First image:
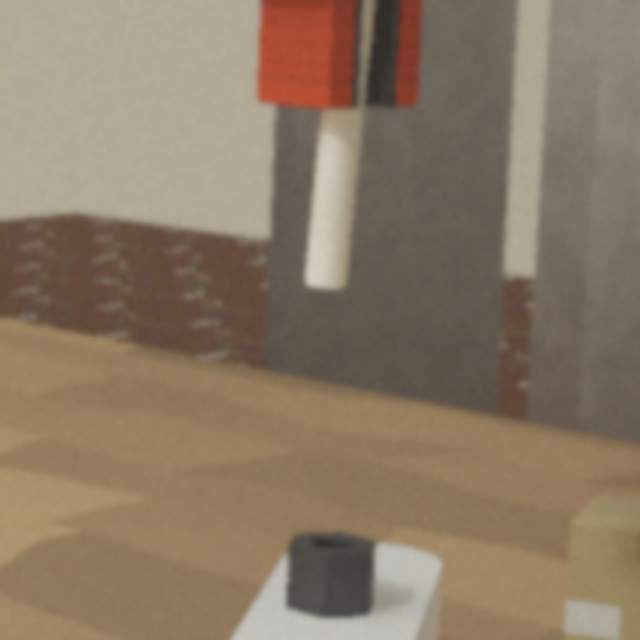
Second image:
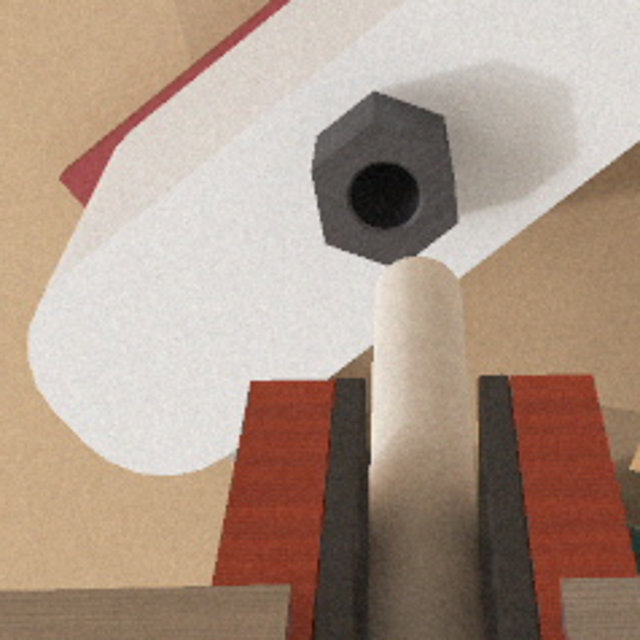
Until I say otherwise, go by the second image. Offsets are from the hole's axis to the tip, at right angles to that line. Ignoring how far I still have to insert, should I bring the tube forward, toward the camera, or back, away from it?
I should bring it back.
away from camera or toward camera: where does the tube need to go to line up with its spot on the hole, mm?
away from camera, 7.6 mm
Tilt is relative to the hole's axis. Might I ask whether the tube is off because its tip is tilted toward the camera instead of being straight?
Yes
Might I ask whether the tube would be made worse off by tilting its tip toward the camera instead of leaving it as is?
Yes
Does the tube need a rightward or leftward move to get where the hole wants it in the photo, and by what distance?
Leftward, 2.9 mm
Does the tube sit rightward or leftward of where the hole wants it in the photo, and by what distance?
Rightward, 2.9 mm
